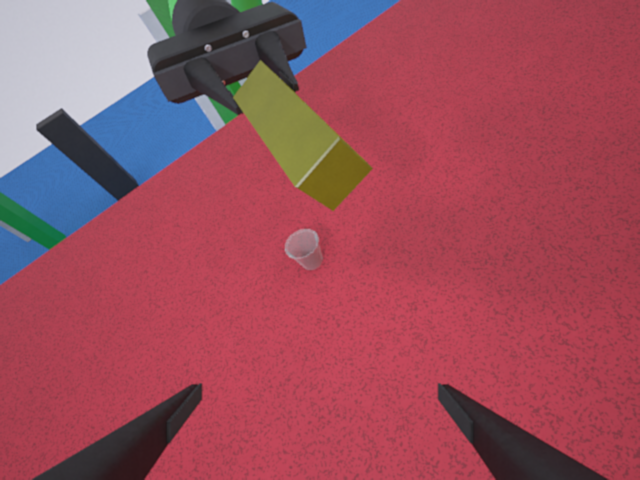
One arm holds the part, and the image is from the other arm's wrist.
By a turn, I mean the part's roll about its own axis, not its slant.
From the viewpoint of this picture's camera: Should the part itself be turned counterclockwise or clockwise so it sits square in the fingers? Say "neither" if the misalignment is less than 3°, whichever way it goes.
clockwise
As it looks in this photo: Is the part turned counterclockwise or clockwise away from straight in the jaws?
counterclockwise
